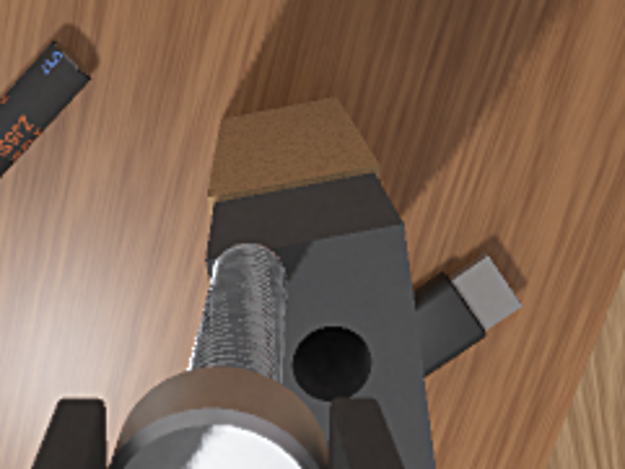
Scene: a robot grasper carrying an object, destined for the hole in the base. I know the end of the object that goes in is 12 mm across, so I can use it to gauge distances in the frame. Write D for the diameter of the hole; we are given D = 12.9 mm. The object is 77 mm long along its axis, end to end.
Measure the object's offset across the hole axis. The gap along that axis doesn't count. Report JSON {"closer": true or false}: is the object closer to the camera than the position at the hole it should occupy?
{"closer": true}

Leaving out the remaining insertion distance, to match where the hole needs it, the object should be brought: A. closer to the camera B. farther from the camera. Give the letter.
B

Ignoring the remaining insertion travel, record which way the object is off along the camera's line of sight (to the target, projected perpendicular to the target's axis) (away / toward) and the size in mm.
Toward, 16.5 mm

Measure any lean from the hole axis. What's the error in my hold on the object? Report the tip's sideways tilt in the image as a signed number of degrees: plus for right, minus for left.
3°

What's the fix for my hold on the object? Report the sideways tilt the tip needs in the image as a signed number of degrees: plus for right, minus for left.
-3°

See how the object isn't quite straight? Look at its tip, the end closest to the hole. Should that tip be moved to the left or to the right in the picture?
Left

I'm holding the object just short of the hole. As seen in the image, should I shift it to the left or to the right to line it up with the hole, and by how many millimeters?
To the right, 11.4 mm

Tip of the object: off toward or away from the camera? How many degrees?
Toward, 3°

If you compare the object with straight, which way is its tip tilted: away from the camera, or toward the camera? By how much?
Toward the camera, 3 degrees

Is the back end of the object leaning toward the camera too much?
No
